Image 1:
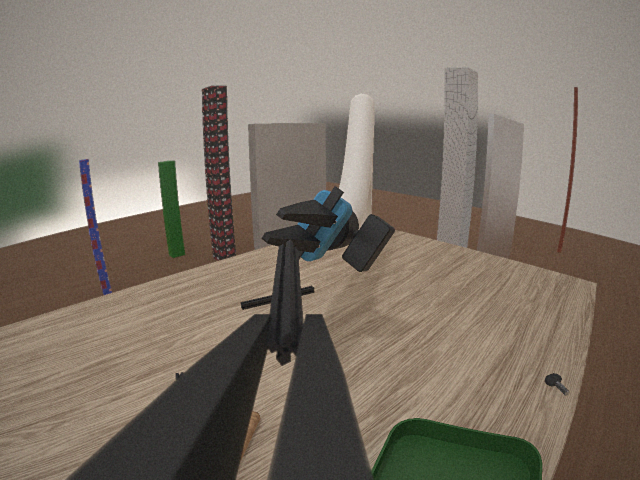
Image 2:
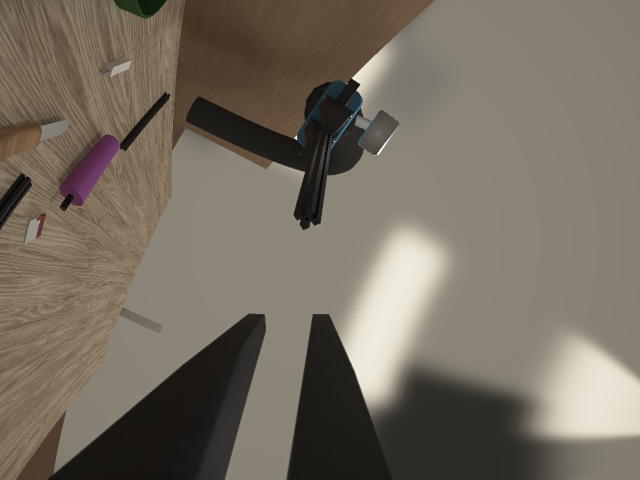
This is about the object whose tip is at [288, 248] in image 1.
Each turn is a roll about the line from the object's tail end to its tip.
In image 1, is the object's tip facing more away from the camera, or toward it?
away

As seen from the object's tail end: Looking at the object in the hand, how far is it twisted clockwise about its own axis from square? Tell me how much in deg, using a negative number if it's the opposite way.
-30

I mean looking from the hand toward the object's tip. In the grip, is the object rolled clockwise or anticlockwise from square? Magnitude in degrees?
30° anticlockwise

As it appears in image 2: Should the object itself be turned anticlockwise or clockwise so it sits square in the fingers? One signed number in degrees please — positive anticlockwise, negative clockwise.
+30

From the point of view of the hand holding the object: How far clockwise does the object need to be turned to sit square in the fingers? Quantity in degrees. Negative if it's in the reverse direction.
+30
